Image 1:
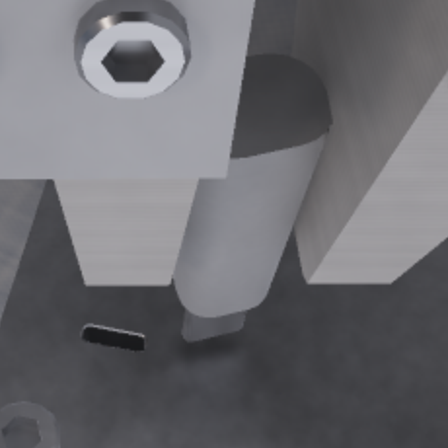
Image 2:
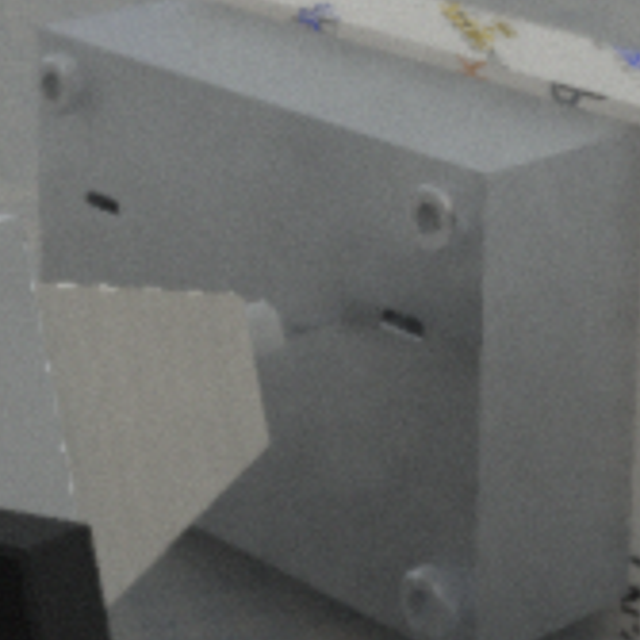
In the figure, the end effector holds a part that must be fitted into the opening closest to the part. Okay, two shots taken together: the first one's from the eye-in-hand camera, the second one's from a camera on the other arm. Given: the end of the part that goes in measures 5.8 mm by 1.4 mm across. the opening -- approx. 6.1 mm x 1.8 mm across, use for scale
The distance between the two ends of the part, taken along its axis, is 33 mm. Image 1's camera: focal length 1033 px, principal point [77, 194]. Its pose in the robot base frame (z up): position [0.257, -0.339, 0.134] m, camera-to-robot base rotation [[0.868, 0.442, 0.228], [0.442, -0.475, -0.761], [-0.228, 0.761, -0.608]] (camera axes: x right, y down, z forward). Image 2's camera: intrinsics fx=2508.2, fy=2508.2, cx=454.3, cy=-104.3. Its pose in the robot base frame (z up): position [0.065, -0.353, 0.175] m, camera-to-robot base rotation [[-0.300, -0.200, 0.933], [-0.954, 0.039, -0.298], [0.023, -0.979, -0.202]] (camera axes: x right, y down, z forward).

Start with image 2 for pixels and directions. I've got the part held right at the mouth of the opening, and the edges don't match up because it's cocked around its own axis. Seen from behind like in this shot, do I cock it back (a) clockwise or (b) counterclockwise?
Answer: a
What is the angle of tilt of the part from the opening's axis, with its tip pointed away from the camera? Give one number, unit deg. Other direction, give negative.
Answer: 2
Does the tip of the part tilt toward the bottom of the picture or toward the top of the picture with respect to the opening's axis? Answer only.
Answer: Down
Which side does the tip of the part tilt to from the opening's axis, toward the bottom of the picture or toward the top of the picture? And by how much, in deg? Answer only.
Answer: 3 degrees down
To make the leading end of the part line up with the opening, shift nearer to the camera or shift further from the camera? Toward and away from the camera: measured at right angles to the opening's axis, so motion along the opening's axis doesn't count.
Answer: Nearer
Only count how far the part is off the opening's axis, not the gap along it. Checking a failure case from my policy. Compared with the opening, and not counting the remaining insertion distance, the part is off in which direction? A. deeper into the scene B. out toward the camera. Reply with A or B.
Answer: A
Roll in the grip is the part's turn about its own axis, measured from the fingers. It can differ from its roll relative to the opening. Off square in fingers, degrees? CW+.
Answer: -14°
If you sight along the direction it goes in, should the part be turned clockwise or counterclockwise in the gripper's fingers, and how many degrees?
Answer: Clockwise, 14 degrees
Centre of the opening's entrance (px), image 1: [113, 338]
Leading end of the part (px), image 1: [212, 330]
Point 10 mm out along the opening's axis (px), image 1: [115, 279]
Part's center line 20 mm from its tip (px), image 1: [233, 208]
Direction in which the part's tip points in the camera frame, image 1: [0.02, 0.58, 0.81]
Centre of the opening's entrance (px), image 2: [400, 322]
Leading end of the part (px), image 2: [324, 319]
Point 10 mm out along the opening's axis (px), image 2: [325, 348]
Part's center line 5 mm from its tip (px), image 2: [286, 328]
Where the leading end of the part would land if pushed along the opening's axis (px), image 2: [338, 314]
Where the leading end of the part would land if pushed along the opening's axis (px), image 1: [210, 340]
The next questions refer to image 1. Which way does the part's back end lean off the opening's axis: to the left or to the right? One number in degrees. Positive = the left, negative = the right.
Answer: 0
